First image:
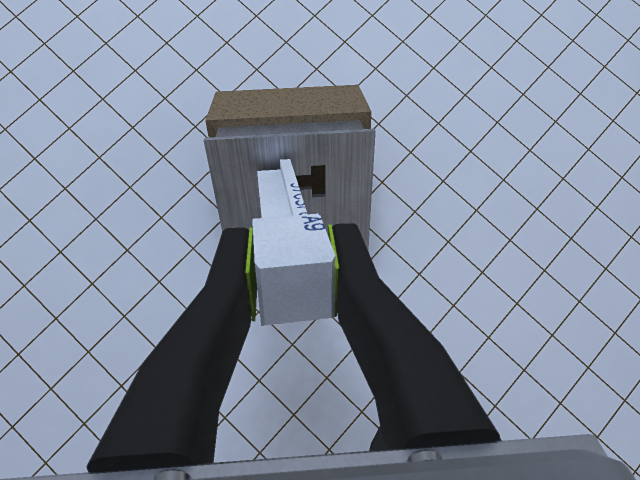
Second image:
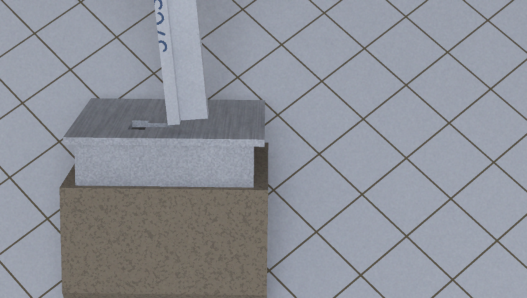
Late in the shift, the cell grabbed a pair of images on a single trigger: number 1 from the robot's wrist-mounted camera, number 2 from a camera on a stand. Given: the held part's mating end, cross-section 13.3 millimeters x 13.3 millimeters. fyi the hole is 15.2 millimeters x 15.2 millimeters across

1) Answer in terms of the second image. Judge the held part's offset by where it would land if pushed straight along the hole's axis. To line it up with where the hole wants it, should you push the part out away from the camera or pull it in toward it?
Push out
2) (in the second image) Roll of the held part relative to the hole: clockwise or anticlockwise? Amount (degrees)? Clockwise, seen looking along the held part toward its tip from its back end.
2° clockwise
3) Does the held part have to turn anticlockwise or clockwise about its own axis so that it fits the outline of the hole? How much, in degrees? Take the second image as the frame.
2° anticlockwise
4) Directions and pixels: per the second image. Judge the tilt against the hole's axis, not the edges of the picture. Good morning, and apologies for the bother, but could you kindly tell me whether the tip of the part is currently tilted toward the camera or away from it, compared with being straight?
Away
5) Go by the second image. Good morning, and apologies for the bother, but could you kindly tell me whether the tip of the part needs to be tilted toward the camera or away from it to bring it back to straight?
Toward
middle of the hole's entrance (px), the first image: x=307, y=182
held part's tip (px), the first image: x=274, y=176
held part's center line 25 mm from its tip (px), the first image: x=279, y=201
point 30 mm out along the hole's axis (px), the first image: x=312, y=223
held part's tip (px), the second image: x=189, y=117
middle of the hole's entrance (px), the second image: x=151, y=125
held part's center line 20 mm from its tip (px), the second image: x=183, y=61
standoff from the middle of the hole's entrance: 4.2 mm
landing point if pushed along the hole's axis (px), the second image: x=189, y=129
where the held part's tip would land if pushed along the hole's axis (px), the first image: x=274, y=171
